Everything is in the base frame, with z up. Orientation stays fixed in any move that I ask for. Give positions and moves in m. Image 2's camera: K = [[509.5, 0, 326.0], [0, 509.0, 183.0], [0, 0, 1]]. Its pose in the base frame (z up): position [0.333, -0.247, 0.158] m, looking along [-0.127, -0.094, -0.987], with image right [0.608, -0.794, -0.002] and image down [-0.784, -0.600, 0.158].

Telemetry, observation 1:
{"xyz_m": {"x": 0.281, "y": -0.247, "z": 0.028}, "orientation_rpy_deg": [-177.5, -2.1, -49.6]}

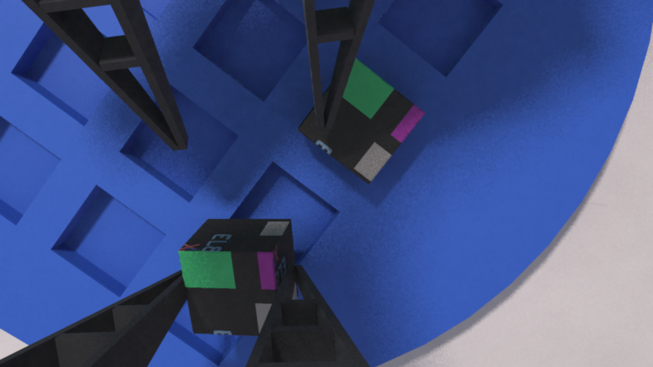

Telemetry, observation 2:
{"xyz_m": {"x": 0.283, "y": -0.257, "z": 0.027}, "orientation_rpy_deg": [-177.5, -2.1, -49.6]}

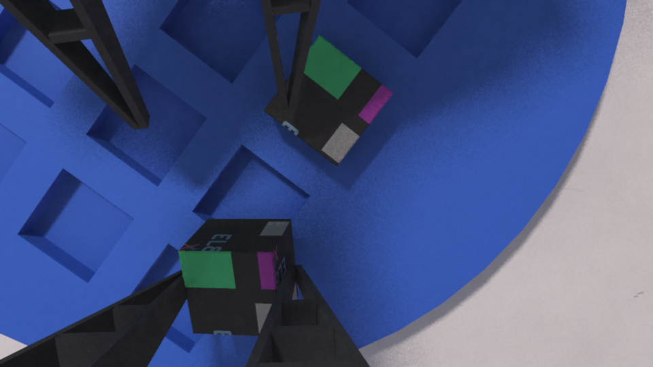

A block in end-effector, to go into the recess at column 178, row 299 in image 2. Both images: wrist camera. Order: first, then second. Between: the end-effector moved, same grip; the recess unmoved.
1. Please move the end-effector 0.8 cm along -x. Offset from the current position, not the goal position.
{"x": -0.008, "y": 0.000, "z": 0.000}
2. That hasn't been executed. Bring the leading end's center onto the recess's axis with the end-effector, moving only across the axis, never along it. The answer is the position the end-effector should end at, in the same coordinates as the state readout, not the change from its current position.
{"x": 0.256, "y": -0.247, "z": 0.027}
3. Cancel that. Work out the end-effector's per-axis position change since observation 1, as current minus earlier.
{"x": 0.002, "y": -0.010, "z": -0.001}
